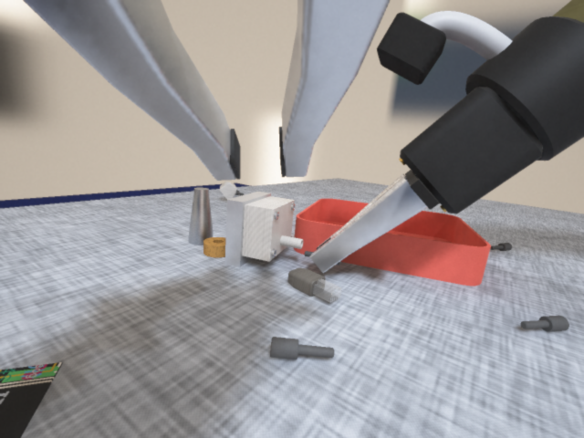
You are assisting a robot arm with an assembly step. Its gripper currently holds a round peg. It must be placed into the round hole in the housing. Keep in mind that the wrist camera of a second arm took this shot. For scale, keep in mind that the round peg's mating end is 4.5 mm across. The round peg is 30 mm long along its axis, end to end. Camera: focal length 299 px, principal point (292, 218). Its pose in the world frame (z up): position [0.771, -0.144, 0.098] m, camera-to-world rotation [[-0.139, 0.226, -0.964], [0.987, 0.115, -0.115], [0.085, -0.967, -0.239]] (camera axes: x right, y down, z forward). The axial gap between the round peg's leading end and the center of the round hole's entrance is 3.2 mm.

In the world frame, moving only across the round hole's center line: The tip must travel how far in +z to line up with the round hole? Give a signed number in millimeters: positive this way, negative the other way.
7.6
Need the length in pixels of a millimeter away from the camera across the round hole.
0.3
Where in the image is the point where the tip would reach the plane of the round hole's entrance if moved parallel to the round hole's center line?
(301, 252)
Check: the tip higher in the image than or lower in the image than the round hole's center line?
Lower
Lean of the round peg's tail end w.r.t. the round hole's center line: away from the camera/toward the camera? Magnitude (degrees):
Can't tell exactly from this view: probably between 25° toward and 19° away. I'd look again from closer, or from another side.
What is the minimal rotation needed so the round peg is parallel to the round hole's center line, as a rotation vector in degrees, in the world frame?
[-1, 0, -1]
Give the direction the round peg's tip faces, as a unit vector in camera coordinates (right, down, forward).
[-0.95, -0.13, 0.29]
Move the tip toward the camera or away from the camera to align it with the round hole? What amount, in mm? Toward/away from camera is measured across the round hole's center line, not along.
Can't tell exactly from this view: somewhere between 7.0 mm toward and 7.0 mm away. A closer look or another angle would help.
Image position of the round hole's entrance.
(301, 244)
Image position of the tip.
(304, 253)
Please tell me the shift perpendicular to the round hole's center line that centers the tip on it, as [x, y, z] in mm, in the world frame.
[0.5, -0.1, 7.6]
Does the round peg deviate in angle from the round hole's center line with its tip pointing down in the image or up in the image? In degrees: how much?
Unclear from this view: probably between 14° up and 25° down. A closer look or another angle would help.
